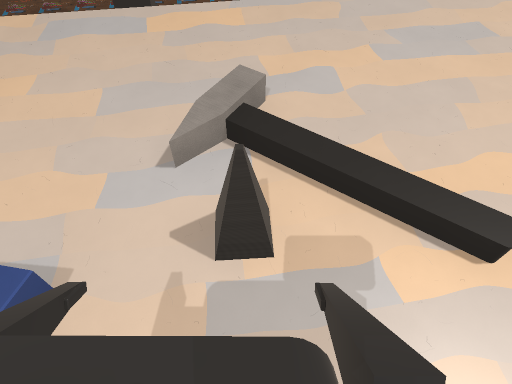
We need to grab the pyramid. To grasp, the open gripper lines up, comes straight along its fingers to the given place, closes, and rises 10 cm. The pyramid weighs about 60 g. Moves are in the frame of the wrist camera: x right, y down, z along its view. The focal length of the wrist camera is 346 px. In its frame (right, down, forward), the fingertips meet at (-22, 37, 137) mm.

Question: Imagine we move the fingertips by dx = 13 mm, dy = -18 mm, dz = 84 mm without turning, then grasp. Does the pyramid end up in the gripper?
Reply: No.

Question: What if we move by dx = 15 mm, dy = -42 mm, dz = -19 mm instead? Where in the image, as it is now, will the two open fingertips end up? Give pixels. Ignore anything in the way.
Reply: (102, 177) and (367, 178)

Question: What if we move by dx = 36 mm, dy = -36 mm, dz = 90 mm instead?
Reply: (209, 194) and (346, 194)
